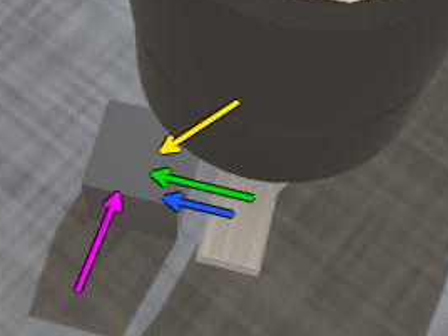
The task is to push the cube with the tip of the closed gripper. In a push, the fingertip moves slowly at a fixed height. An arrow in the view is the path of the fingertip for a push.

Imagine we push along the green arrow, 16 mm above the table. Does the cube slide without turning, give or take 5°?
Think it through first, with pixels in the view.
The push goes from (251, 198) to (153, 174).
In the view, it goes mostly left.
The center of mass is at (143, 171).
The push's line passes through the center of mass.
Pushing left, through the center of mass, slides it with almost no turn.
Answer: Yes
